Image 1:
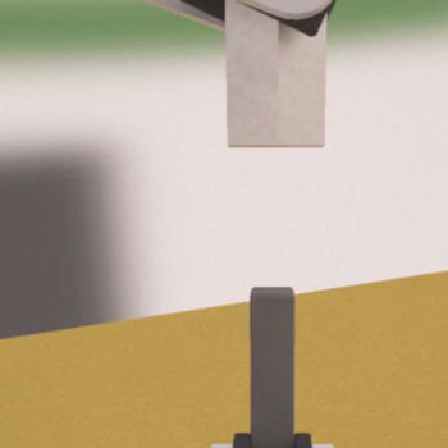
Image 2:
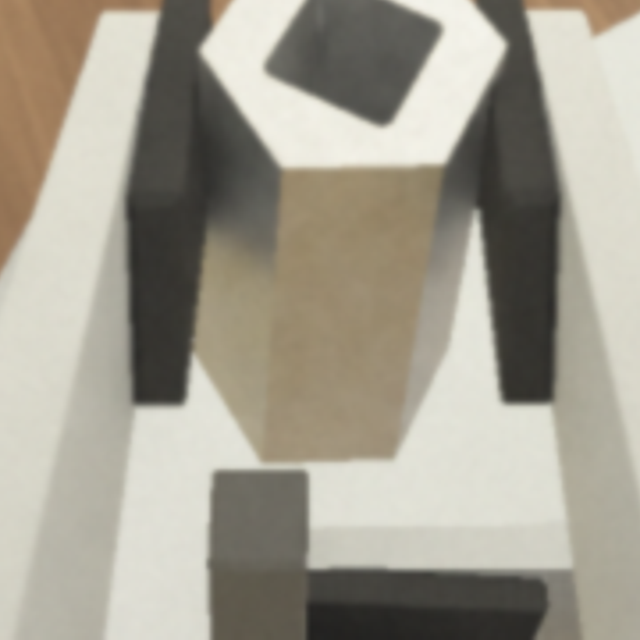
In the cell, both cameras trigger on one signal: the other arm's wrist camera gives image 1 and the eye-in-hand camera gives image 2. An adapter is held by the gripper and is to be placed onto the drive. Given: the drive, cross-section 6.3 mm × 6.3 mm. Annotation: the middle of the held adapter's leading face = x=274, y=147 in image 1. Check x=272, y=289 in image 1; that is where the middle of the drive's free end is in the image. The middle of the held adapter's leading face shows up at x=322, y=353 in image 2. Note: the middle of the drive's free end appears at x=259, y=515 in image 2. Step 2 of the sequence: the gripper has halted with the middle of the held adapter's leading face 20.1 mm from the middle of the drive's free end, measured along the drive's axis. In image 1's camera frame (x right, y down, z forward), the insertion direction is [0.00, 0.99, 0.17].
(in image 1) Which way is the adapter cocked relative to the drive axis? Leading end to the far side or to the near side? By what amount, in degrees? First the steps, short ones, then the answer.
If it were straight, the adapter would be seen about 91° from end-on
It's seen about 89° from end-on
Its tail end leans 91 - 89 = 2° to the near side, so its leading end points to the far side
Answer: 2° to the far side
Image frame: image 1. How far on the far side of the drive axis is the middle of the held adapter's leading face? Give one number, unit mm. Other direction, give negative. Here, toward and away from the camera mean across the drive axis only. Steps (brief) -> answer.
Image 1: leading end at x=274, y=147, drive at x=272, y=289
Image 2: leading end at x=322, y=353, drive at x=259, y=515
Let g be the gap along the axis, d the offset away from image 1's camera, and s the offset to the right in image 1
s ≈ 0.3 mm
In image 1 it looks 19.1 mm out along the axis: 0.98 g + 0.18 d = 19.1
In image 2 it looks 3.6 mm across the axis (right is positive): -1.0 d + 0.03 s = 3.6
Solving: g = 20.1 mm, d = -3.6 mm
Answer: -3.6
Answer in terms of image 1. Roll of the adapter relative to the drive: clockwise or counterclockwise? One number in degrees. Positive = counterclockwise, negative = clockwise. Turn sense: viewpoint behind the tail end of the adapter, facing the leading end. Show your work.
Across its leading end, its midline runs from x=230, y=147 to x=321, y=147
Matched to the drive, that would run from x=223, y=147 to x=325, y=147
So it's rolled about 27° clockwise
Answer: -27
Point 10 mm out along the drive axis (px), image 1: x=272, y=220
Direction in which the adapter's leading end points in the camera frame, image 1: [0.00, 0.98, 0.20]
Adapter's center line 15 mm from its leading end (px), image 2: x=337, y=209
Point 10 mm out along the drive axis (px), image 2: x=259, y=441
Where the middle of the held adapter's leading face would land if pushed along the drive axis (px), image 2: x=315, y=511
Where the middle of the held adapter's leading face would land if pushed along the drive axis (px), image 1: x=274, y=294
